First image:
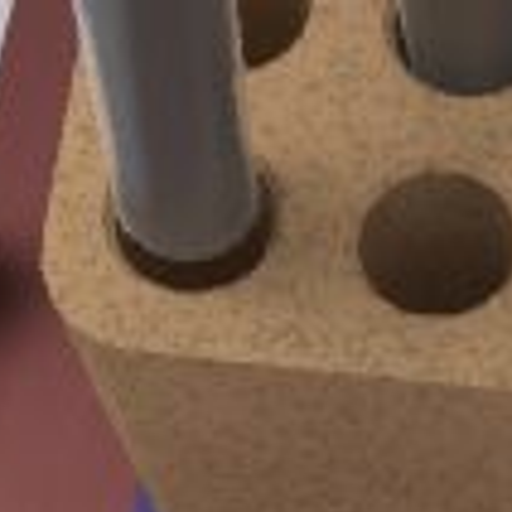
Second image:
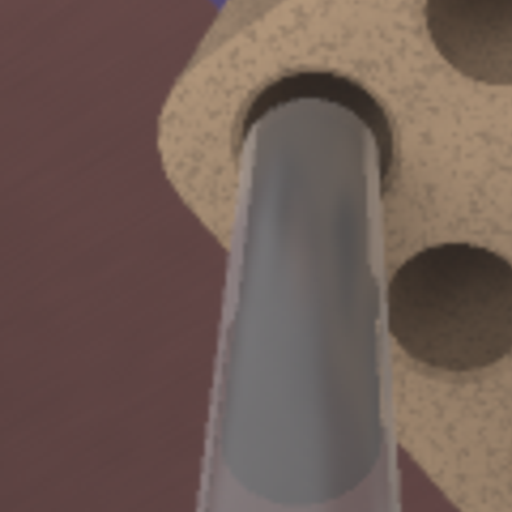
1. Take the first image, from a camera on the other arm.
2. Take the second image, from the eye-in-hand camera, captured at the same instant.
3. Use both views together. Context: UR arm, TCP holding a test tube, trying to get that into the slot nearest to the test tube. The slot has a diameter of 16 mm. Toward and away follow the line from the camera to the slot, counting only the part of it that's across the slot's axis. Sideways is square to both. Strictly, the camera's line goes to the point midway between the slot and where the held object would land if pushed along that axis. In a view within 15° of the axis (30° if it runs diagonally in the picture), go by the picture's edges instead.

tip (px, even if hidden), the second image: [310, 156]
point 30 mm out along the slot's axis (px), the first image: [121, 20]
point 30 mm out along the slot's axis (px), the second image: [269, 280]
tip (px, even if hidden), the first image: [188, 205]
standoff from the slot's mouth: 2.1 mm
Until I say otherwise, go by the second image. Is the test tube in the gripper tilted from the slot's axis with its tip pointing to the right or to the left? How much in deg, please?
7° left
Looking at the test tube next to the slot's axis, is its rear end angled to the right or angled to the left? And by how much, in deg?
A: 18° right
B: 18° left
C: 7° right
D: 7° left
C
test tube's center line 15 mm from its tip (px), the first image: [171, 103]
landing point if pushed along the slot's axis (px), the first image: [192, 217]
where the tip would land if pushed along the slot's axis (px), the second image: [313, 148]
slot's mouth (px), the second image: [316, 146]
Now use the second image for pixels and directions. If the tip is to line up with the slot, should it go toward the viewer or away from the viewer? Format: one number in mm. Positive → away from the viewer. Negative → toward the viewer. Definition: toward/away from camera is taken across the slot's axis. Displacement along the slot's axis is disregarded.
-0.4
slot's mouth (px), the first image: [192, 213]
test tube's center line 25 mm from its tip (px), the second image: [306, 274]
